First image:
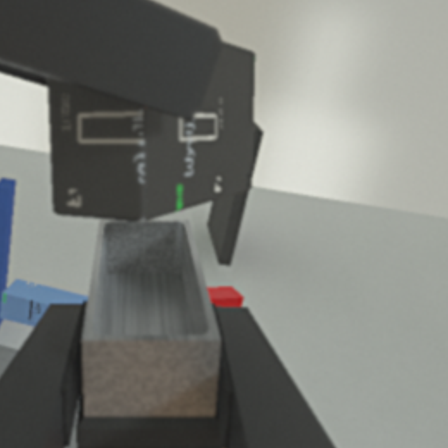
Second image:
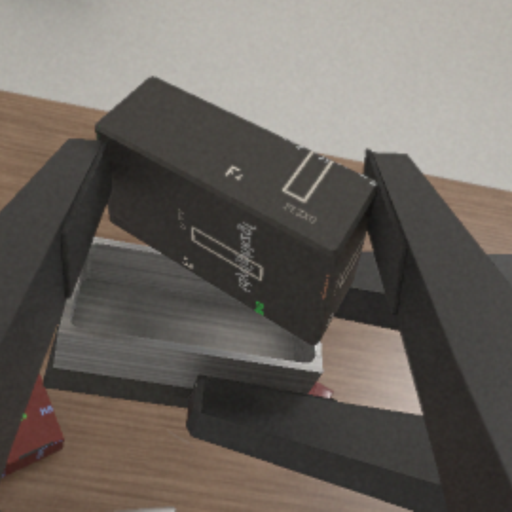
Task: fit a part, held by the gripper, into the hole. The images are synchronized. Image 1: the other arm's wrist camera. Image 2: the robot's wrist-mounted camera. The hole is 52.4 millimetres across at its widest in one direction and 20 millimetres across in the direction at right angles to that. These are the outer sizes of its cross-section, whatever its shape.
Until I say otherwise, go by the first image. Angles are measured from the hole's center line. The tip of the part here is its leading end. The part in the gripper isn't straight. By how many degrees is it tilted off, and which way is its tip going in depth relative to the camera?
12°, tip toward the camera
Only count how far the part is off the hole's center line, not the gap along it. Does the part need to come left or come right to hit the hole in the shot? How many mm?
Left, 3.7 mm
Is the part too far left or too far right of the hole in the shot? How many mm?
Right, 3.7 mm
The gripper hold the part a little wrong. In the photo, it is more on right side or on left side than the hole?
Right side
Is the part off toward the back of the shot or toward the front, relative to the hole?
Toward the front
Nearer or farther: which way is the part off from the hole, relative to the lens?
Nearer
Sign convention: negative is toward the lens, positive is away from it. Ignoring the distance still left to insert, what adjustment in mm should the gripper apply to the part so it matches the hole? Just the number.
2.5
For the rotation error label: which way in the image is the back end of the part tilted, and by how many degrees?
Left, 2°
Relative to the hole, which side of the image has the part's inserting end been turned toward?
Right
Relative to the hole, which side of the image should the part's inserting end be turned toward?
Left
